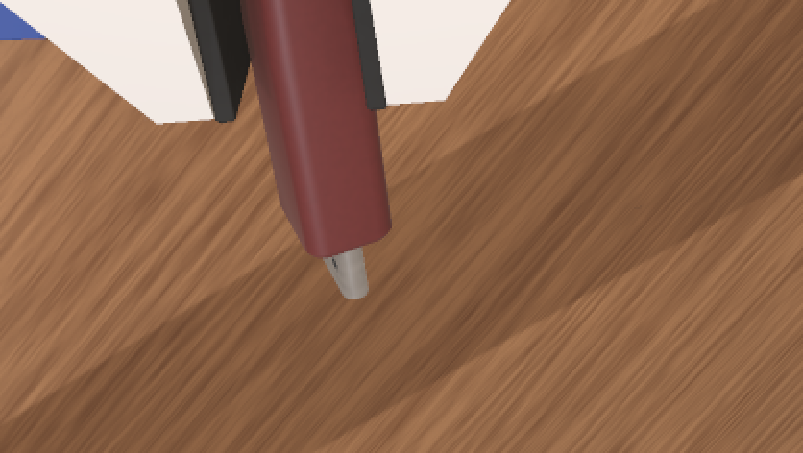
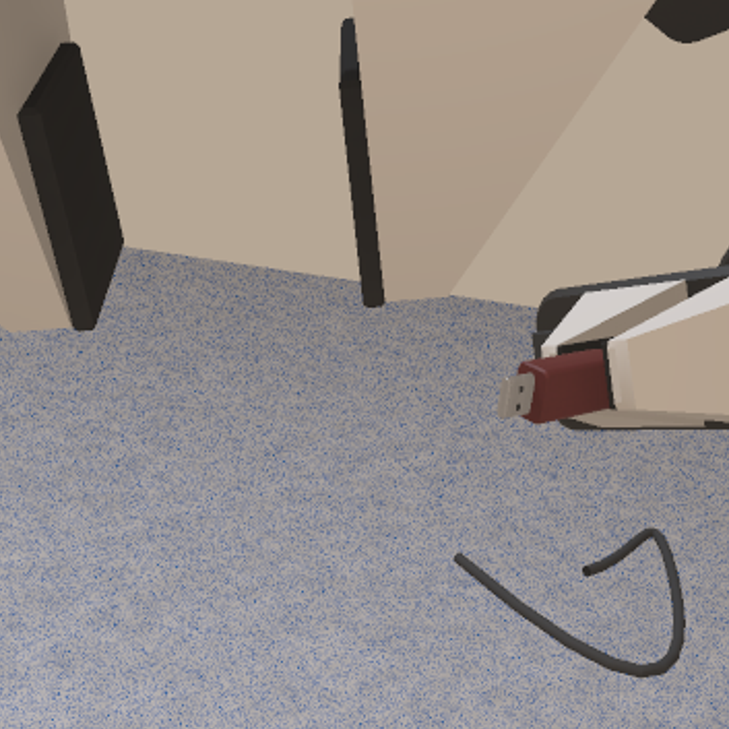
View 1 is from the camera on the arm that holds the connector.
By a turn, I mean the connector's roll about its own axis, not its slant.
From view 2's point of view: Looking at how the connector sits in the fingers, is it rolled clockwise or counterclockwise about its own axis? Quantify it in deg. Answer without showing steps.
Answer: Clockwise, 23°
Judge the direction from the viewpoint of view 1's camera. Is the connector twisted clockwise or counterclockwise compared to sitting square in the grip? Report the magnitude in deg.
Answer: Counterclockwise, 23°
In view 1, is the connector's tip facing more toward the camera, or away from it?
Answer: Away
